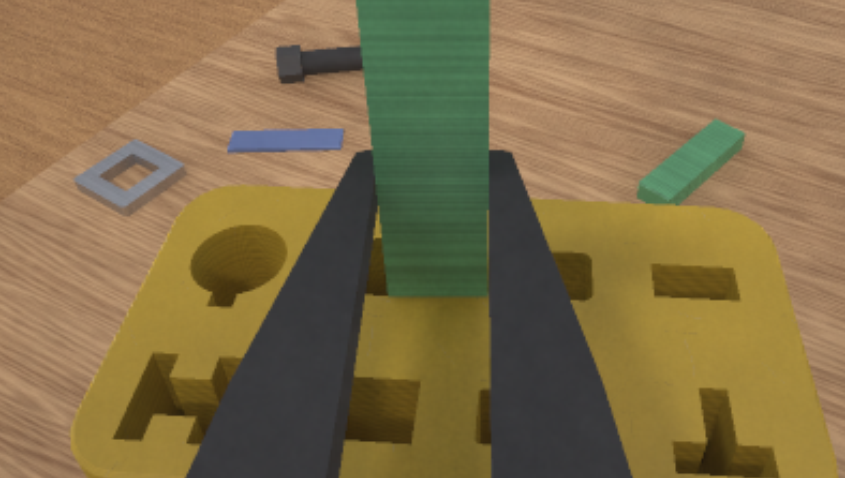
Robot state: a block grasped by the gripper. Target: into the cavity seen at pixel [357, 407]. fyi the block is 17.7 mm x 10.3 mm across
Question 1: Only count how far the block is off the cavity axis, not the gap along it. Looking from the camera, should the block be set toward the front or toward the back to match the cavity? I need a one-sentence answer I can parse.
It should be set toward the front.
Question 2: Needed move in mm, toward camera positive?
24 mm
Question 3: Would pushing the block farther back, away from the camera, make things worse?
Yes
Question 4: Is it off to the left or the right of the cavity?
right
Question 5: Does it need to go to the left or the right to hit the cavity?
left
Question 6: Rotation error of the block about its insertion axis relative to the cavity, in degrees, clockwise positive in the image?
-4
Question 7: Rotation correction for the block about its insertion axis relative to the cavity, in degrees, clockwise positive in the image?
+4
